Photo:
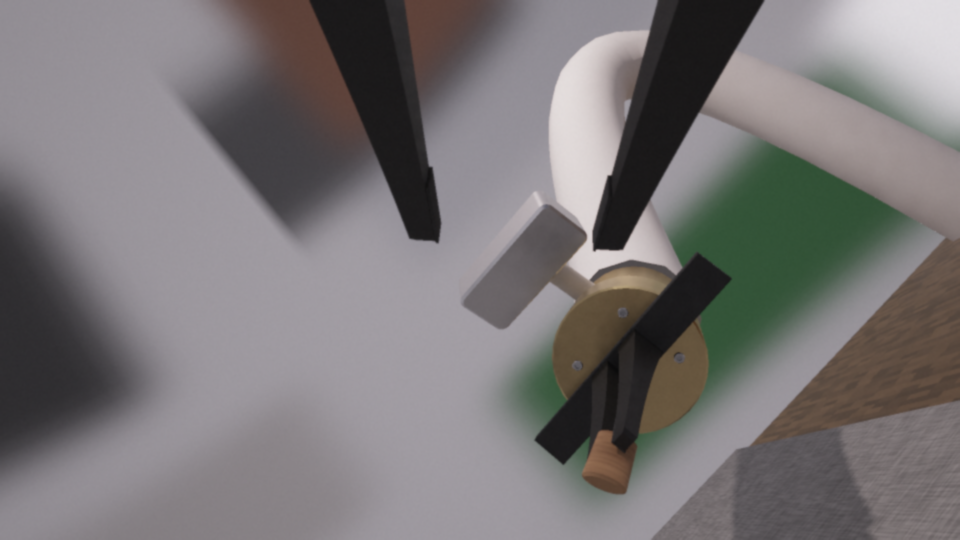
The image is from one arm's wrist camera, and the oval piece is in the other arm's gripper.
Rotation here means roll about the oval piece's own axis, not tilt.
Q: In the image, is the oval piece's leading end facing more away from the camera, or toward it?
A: toward

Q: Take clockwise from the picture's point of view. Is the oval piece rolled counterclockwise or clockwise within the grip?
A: counterclockwise

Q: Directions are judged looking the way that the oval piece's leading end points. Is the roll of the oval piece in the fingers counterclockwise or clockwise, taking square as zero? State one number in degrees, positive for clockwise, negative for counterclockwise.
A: 23

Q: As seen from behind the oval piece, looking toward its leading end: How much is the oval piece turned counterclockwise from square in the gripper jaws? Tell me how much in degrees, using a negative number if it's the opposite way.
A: -23
